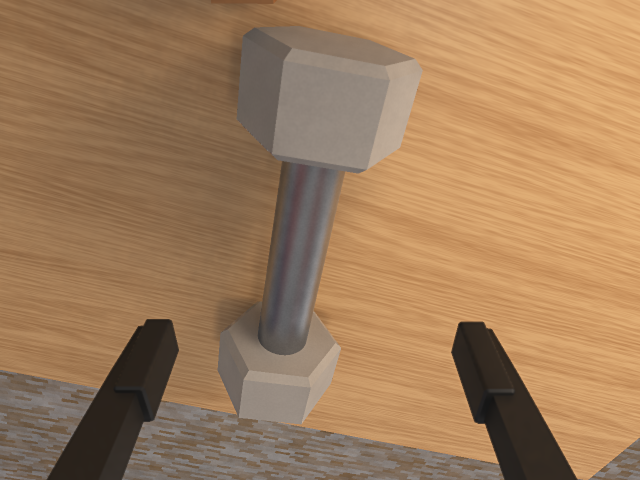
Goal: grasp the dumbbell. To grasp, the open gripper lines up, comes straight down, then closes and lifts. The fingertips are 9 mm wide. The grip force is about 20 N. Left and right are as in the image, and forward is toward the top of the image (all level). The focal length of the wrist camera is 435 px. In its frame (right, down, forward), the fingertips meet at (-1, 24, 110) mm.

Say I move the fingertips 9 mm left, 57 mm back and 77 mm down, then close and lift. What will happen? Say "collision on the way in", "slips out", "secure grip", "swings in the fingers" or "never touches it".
swings in the fingers

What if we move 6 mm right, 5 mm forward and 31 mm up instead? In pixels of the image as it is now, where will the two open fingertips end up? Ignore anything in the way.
(158, 435) and (532, 437)

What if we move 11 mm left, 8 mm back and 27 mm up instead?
(96, 455) and (430, 457)

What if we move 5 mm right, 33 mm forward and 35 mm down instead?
(206, 157) and (457, 160)
